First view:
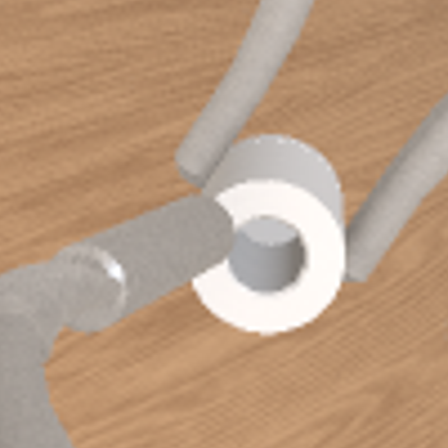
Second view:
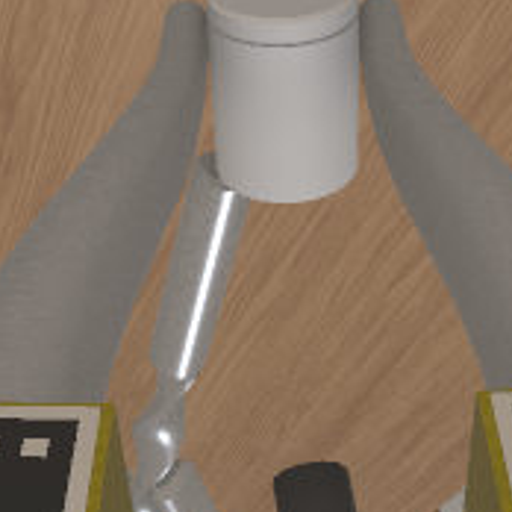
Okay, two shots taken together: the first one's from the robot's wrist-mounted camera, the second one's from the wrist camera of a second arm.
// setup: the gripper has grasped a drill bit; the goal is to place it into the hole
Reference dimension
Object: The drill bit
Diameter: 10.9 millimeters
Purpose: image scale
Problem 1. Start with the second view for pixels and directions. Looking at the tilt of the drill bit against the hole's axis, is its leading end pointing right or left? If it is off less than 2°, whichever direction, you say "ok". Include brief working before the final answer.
Leading end at [226, 165]
50 mm back along its center line: [173, 370]
If it were straight, that would be at [241, 382]
The difference has a component of 67.8 px left
At about 5.21 px/mm, that's 67.8 / 5.21 = 13.0 mm
Its rear end leans asin(13.0 / 50) = 15° that way, so its leading end points right
=> right
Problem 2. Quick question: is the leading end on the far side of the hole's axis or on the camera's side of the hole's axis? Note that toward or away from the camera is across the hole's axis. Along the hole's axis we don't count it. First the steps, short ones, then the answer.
The second view: leading end at [226, 165], hole at [287, 162]
The first view: leading end at [201, 231], hole at [266, 257]
Let g be the gap along the axis, d the offset away from the second view's camera, and s the offset to the right in the second view
s ≈ -10.1 mm
In the second view it looks 0.2 mm out along the axis: 0.84 g - 0.54 d - 0.02 s = 0.2
In the first view it looks -2.7 mm out along the axis: 0.28 g + 0.84 d + 0.46 s = -2.7
Solving: g = 1.2 mm, d = 1.9 mm
=> far side
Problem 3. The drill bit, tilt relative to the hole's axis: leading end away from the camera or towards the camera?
towards
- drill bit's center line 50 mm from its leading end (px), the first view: [71, 294]
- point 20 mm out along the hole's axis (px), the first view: [261, 299]
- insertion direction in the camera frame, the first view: [0.21, -0.39, 0.90]
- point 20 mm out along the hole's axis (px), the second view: [290, 258]
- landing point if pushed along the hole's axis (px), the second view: [225, 159]
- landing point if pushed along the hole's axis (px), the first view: [201, 228]
